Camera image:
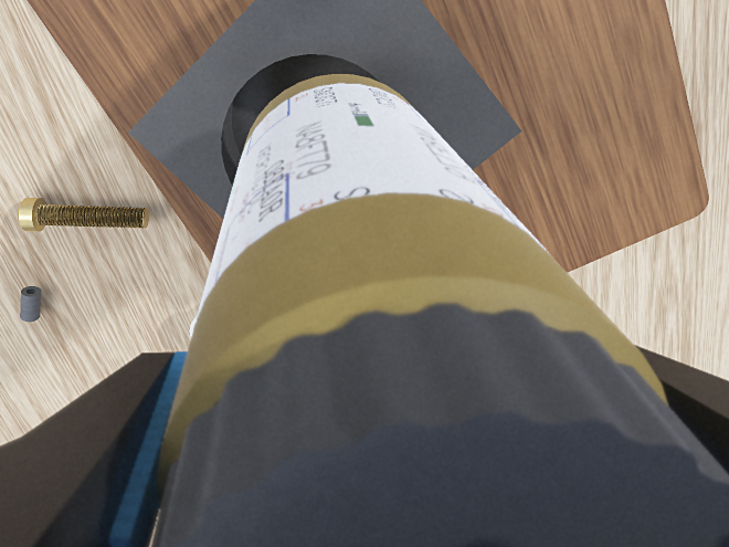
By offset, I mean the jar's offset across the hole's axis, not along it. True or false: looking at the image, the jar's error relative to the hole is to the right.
True

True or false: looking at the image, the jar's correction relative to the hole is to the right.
False

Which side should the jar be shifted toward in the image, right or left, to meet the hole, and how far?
Left, 6.2 mm

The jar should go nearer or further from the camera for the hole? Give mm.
Further, 1.7 mm.

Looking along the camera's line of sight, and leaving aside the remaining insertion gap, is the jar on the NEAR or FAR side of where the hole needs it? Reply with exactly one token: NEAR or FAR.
NEAR

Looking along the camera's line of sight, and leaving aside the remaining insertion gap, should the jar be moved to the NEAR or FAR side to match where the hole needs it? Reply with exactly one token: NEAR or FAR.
FAR
